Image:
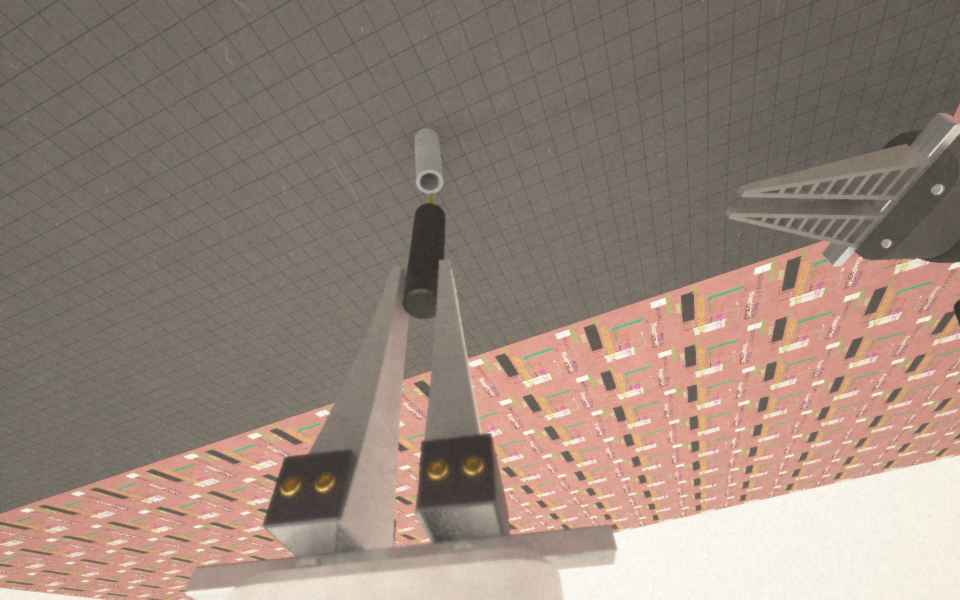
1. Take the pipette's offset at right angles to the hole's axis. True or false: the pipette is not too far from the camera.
False
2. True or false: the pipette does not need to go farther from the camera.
True
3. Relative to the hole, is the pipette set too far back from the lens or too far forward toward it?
Too far back from the lens, 5 mm.
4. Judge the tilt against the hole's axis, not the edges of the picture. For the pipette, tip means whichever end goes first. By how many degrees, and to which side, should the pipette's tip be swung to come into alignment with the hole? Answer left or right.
4 degrees, left
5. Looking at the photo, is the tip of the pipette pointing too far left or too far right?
It's pointing too far right.
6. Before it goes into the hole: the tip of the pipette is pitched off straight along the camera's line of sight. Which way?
Away from the lens
